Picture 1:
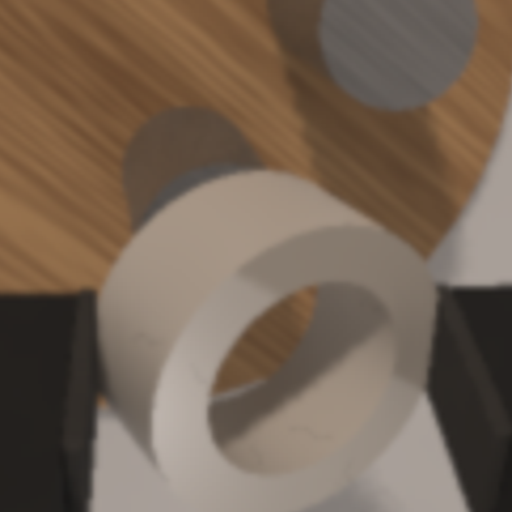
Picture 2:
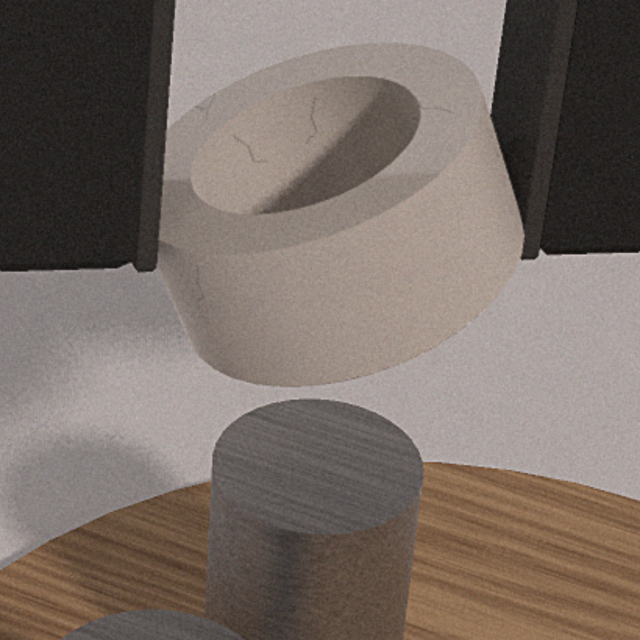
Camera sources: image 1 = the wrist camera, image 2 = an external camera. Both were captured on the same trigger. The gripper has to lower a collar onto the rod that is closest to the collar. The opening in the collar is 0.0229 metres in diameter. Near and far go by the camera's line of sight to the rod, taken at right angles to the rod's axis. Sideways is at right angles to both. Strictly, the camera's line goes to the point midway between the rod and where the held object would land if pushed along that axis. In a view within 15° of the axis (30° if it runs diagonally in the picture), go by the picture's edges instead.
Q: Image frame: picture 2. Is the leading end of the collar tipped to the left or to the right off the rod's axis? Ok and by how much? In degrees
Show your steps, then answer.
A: Leading end at [353, 275]
10 mm back along its center line: [323, 193]
If it were straight, that would be at [361, 190]
The difference has a component of 37.8 px to the left
At about 10.36 px/mm, that's 37.8 / 10.36 = 3.6 mm
Its rear end leans asin(3.6 / 10) = 21° that way, so its leading end points to the right
Final answer: 21° right
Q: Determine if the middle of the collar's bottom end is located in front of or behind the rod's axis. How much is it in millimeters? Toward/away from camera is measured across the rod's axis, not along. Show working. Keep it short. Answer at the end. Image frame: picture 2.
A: Picture 2: leading end at [353, 275], rod at [318, 464]
Picture 1: leading end at [232, 314], rod at [220, 244]
Let g be the gap along the axis, d the offset away from picture 2's camera, and s the offset to the right in picture 2
s ≈ 1.8 mm
In picture 2 it looks 19.0 mm out along the axis: 0.77 g + 0.64 d = 19.0
In picture 1 it looks -2.0 mm across the axis (right is positive): -0.68 d - 0.74 s = -2.0
Solving: g = 23.9 mm, d = 1.0 mm
Final answer: 1.0 mm behind
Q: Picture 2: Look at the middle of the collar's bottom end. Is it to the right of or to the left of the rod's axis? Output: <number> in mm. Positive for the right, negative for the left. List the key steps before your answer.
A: Leading end at [353, 275], rod at [318, 464]
Gap along the axis ≈ 23.8 mm
Pushed straight on, it lands at [336, 460]
Its miss has a component of 17.5 px to the right
Scale that way ≈ 9.47 px/mm
Offset = 17.5 / 9.47 = 1.8 mm
Final answer: 1.8
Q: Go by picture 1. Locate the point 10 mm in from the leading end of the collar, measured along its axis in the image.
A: [277, 356]
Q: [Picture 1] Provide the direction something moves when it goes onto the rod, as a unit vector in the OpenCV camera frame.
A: [-0.08, -0.13, 0.99]
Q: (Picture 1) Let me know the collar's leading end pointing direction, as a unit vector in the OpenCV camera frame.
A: [-0.42, -0.23, 0.88]
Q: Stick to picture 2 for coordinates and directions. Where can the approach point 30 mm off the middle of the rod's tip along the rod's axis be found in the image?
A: [339, 226]
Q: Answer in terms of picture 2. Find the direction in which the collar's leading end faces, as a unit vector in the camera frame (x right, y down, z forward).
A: [0.28, 0.76, 0.59]
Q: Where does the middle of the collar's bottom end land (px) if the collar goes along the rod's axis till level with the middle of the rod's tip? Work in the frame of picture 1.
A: [205, 246]
